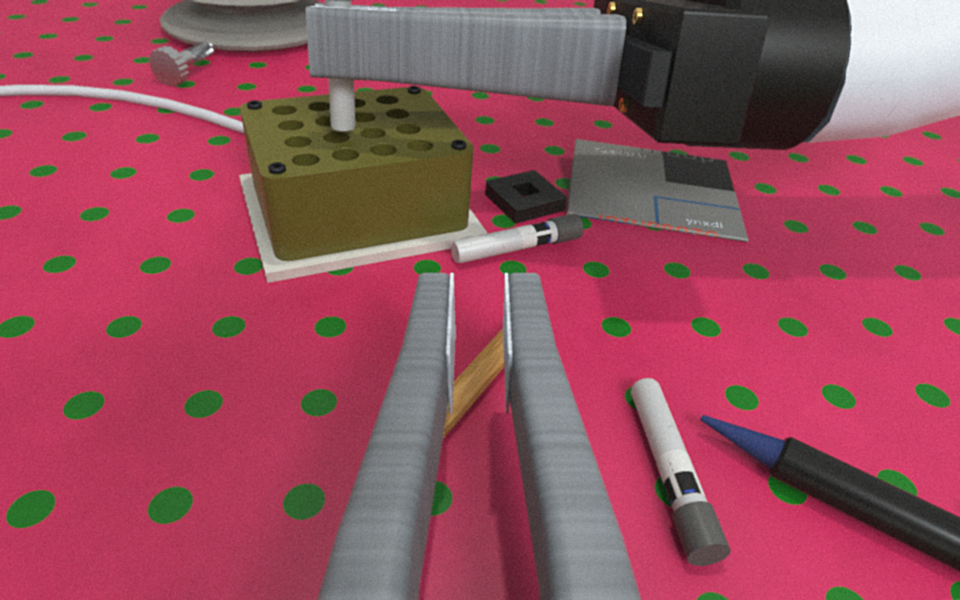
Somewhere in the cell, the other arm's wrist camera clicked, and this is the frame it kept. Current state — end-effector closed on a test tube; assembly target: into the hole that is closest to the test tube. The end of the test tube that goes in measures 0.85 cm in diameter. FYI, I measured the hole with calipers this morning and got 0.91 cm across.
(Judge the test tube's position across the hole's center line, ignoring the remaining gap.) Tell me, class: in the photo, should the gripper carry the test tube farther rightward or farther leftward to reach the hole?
It should carry it farther leftward.
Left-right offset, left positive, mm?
-2.7 mm
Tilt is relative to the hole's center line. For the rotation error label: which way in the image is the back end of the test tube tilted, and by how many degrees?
Right, 2°
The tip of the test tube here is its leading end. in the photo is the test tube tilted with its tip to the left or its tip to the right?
left
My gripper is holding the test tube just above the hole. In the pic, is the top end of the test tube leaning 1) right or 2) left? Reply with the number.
1
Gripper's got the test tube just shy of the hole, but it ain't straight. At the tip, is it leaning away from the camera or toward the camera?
Toward
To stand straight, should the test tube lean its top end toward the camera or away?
toward
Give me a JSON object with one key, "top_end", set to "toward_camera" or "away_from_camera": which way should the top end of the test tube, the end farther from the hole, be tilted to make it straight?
{"top_end": "toward_camera"}
